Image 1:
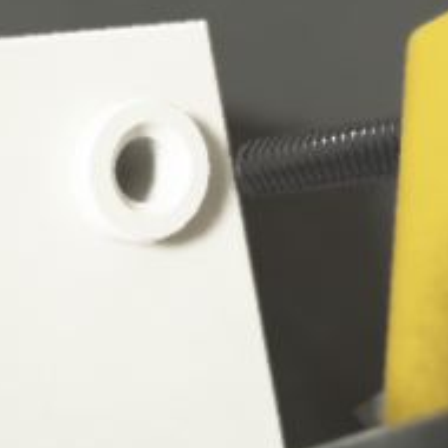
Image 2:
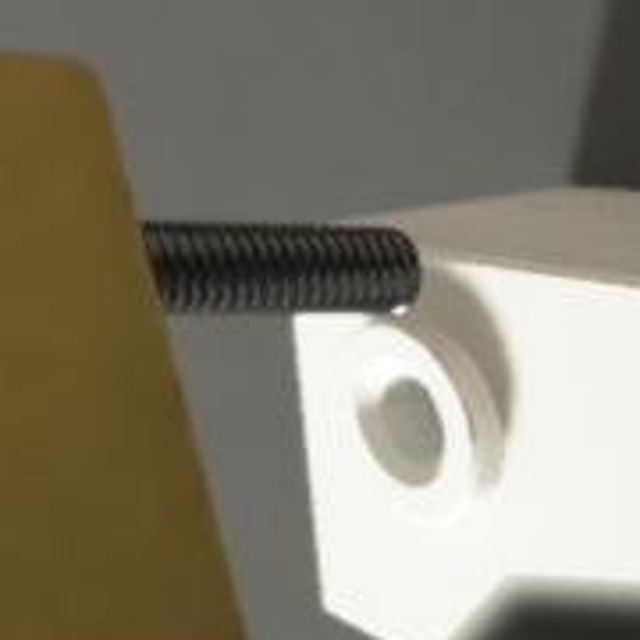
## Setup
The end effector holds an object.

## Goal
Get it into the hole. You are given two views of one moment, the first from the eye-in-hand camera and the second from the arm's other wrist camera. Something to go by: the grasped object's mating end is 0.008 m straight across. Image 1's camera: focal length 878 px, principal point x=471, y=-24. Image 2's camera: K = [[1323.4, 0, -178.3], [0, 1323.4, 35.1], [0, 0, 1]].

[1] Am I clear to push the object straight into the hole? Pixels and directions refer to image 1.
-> Not yet. Tilt the object's tail end 8° towards the camera, pivoting on its tip. Move the object 2.5 mm up in the image and 14.8 mm towards the camera. Then guide it straight in.
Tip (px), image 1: x=254, y=168
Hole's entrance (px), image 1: x=152, y=167
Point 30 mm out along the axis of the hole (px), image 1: x=320, y=135
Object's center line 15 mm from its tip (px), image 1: x=342, y=155
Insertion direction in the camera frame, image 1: [-0.81, 0.23, 0.54]
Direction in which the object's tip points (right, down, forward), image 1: [-0.88, 0.21, 0.42]
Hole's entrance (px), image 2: x=398, y=422
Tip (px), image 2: x=392, y=270
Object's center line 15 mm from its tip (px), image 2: x=252, y=268
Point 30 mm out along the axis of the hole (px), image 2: x=111, y=482
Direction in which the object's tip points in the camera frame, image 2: [0.94, 0.07, 0.32]
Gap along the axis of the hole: 1.7 mm
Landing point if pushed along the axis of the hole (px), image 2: x=408, y=267
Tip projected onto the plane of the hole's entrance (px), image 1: x=245, y=170
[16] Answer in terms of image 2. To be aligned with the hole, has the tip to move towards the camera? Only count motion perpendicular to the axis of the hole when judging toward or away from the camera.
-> No
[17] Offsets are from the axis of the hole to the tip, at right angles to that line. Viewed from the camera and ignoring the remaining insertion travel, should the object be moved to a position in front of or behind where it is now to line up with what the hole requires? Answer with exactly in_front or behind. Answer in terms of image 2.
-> behind
